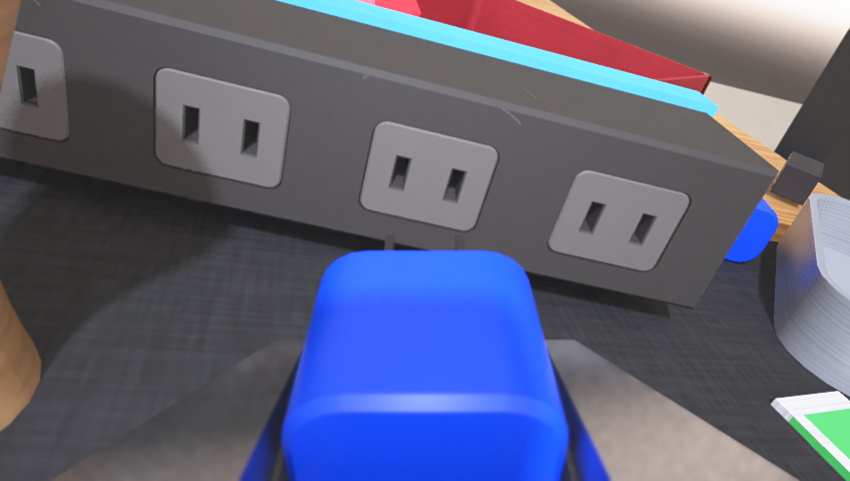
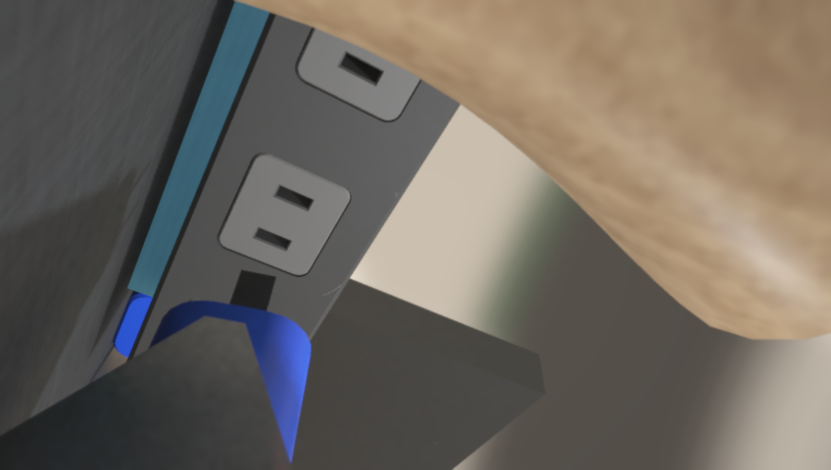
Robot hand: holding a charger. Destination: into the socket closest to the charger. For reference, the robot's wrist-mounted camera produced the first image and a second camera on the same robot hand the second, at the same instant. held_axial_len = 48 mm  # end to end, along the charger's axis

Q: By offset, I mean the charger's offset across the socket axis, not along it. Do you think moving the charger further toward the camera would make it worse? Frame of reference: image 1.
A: No
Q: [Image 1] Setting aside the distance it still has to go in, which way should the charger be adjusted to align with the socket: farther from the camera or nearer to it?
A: Nearer
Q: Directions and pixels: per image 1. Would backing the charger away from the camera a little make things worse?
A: Yes
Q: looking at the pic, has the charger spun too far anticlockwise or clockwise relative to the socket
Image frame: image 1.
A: anticlockwise
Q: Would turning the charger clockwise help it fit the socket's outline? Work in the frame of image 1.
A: Yes.
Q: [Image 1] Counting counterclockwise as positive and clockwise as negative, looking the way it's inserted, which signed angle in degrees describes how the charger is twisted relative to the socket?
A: 14°
